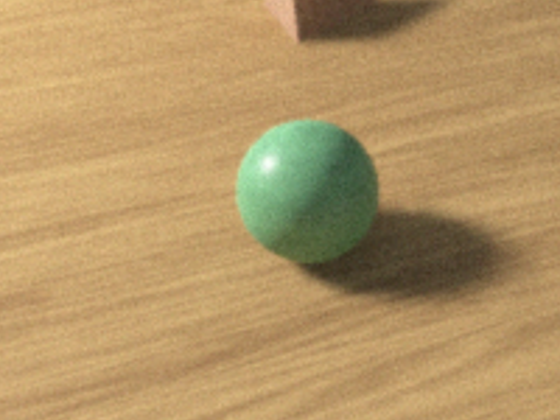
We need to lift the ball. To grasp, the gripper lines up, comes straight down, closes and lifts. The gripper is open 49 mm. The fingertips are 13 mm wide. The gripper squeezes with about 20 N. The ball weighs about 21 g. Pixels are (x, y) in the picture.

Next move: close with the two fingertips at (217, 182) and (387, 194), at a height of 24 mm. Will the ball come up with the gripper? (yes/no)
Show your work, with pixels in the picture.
Way in: clear.
The fingers overlap it by 17 mm from their tips.
Width at the pads: 39 mm
Once gripped, the pads press on it about 10° from head-on.
Weight: about 21 g
Center of mass: (308, 190), 5 mm horizontally from the middle of where it's gripped
The pads can hold that.
Answer: yes
